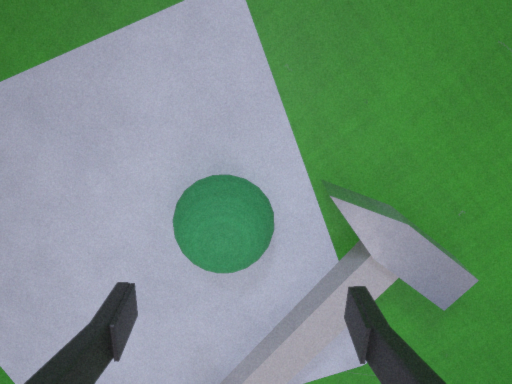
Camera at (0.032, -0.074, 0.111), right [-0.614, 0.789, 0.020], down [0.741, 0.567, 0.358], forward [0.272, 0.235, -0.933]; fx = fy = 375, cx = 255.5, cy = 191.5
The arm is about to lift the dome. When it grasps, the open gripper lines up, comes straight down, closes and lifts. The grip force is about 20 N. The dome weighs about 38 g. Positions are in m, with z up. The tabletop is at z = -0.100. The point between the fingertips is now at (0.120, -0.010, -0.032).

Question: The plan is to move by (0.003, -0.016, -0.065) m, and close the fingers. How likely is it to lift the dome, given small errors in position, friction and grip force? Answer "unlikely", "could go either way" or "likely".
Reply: likely

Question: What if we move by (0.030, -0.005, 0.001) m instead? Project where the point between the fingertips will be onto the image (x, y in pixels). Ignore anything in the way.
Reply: (196, 338)

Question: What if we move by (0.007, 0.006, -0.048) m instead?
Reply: (243, 261)

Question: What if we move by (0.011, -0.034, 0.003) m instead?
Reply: (165, 282)
